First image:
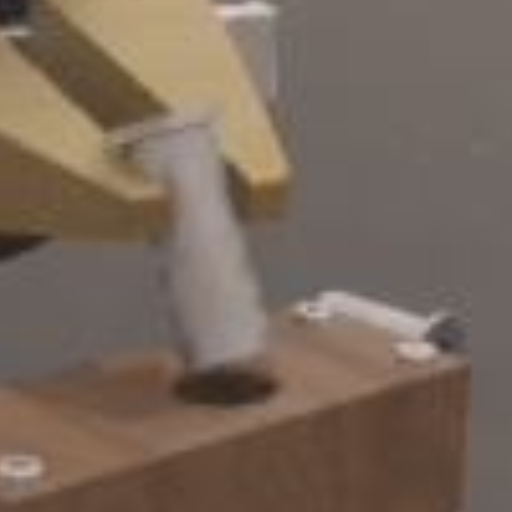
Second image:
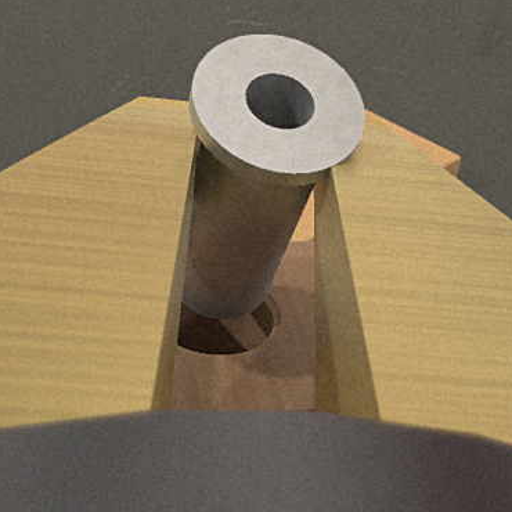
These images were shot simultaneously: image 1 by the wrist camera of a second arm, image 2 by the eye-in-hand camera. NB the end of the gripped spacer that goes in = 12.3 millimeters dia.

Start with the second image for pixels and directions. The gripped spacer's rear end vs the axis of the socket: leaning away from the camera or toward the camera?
toward

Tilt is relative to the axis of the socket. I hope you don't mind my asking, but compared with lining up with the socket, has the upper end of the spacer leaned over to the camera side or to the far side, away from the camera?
Camera side

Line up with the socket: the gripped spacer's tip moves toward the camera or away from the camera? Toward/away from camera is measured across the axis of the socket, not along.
toward

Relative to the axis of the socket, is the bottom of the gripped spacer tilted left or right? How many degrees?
7 degrees left
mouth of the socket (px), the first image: (222,384)
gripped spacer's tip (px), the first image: (229,357)
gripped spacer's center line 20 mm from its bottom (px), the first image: (187,210)
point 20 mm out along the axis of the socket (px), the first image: (225,240)
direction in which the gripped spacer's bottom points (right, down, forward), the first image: [0.27, 0.94, 0.22]
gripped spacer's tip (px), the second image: (219,274)
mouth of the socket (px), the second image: (216,312)
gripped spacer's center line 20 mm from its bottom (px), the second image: (253,177)
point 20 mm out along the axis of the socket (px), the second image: (229,169)
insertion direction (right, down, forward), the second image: [-0.13, 0.79, 0.59]
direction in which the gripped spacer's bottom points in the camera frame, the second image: [-0.26, 0.49, 0.83]
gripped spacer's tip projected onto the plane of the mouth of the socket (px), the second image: (216,303)
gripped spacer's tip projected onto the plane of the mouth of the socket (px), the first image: (228,389)
